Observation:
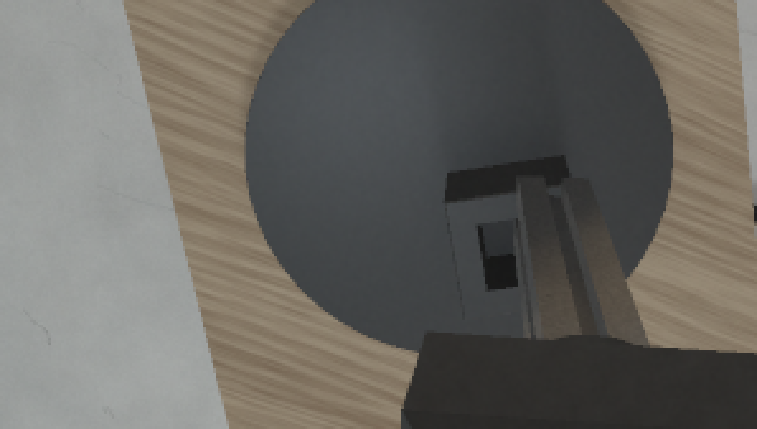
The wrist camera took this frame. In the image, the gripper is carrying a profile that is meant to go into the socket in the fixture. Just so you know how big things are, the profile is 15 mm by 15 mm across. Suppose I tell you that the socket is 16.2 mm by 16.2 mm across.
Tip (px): [550, 210]
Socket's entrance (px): [517, 253]
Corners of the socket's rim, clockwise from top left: [476, 224], [548, 213], [558, 280], [487, 291]
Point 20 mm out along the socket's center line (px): [520, 290]
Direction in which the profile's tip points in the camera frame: [-0.10, -0.27, 0.96]
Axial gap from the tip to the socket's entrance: 10.1 mm
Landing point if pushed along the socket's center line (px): [547, 195]
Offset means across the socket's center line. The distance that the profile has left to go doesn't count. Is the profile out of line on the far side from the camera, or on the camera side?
On the camera side, 12.6 mm.
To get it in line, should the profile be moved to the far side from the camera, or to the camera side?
To the far side from the camera, 12.6 mm.
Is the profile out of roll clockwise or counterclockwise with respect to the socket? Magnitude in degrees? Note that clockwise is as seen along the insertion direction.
Clockwise, 12°
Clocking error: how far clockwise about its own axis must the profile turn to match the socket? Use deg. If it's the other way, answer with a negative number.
-12
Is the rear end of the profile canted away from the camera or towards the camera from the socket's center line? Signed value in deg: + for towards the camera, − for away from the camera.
-1
